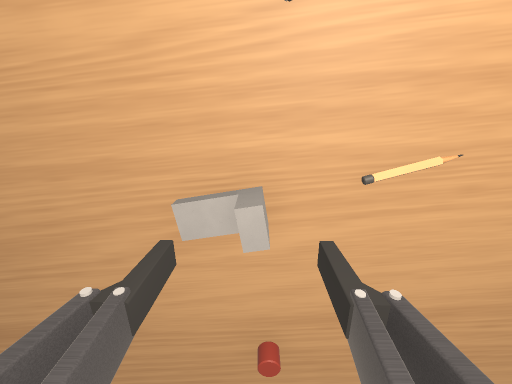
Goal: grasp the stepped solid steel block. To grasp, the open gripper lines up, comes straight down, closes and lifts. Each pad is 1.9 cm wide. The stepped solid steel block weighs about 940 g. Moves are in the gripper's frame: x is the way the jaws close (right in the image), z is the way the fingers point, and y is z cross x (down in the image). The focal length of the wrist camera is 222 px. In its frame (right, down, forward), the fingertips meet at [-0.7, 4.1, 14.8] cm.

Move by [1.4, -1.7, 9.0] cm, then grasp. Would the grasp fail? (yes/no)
no

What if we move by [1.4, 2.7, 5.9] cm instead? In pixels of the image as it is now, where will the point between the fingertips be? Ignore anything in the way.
[265, 242]

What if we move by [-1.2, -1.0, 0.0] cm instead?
[227, 240]

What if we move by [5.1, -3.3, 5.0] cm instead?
[310, 185]

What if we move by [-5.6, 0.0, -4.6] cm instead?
[122, 307]

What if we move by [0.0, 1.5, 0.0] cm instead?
[246, 272]

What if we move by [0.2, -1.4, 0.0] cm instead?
[247, 234]

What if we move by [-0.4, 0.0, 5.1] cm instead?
[245, 220]

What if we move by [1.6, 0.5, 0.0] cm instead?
[270, 260]
